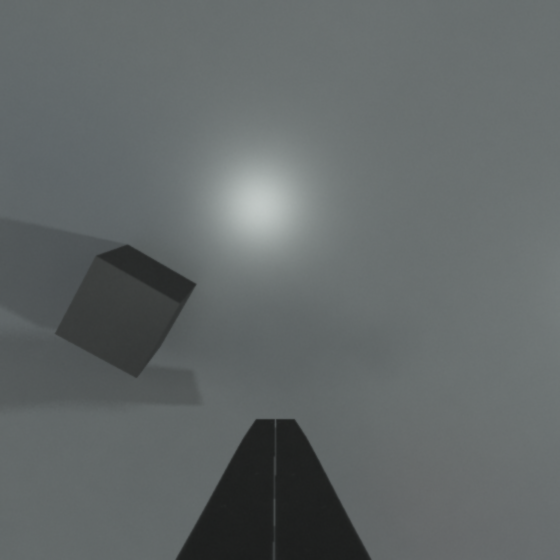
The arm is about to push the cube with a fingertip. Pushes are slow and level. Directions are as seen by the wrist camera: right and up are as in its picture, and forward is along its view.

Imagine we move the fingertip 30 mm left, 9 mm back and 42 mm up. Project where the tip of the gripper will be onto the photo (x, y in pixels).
(163, 290)

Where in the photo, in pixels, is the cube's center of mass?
(132, 306)

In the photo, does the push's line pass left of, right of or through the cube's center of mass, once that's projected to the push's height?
Right of it

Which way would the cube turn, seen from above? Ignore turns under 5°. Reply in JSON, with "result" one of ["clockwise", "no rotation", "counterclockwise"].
{"result": "counterclockwise"}

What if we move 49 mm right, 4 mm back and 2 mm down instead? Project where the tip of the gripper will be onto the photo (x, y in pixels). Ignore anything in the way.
(448, 447)

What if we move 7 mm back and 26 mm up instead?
(275, 349)

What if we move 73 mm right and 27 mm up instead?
(524, 341)

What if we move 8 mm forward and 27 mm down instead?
(275, 510)

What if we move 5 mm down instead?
(275, 449)

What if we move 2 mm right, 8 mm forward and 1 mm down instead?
(283, 428)
